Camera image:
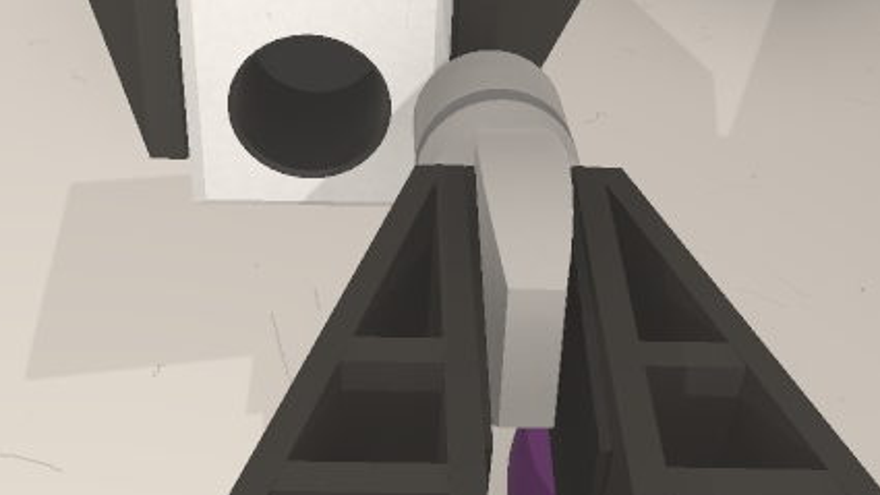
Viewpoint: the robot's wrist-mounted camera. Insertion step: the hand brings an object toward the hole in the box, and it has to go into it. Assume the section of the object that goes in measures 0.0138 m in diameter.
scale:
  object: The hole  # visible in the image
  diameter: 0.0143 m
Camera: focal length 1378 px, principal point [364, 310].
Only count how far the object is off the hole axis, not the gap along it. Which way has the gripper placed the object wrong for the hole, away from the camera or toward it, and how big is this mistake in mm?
Away from the camera, 0.8 mm.

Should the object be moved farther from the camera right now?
No

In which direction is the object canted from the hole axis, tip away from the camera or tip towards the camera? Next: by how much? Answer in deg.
away, 8 degrees

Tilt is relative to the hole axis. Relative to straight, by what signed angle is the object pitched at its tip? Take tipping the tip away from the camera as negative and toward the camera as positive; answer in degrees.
-8°

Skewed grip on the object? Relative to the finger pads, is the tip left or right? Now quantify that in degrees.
0 degrees
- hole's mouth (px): [309, 109]
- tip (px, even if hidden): [486, 119]
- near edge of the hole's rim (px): [305, 39]
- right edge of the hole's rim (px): [385, 107]
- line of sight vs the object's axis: 22 degrees
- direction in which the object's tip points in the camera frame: [0.01, -0.50, 0.87]
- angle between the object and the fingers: 15 degrees
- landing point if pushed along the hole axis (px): [486, 113]
